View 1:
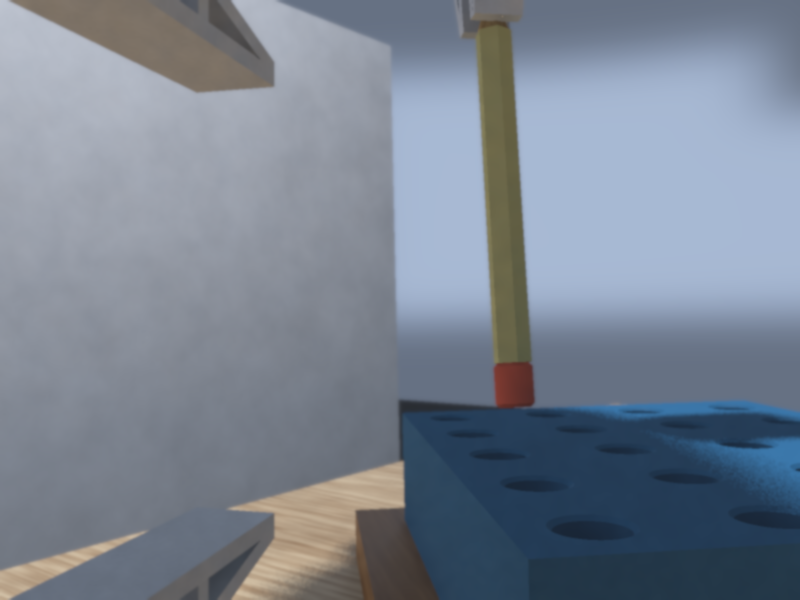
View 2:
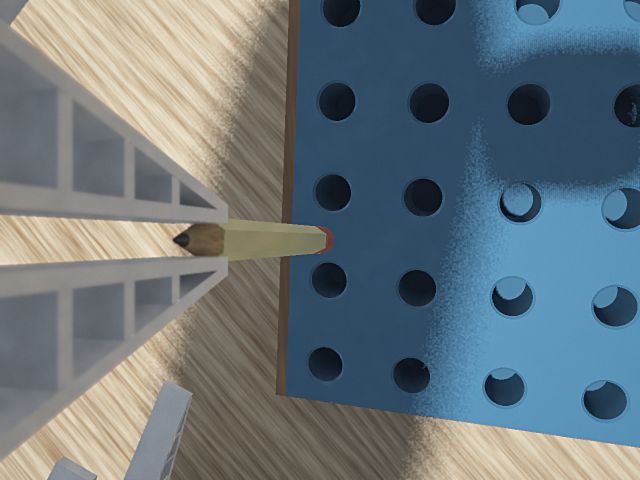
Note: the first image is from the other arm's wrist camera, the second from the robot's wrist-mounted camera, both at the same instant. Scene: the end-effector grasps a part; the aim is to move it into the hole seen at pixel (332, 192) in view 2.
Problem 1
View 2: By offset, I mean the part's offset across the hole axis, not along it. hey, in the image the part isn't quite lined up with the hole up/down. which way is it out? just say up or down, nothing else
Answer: down

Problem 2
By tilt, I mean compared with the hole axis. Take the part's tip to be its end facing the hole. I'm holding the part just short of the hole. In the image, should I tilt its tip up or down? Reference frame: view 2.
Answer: Up
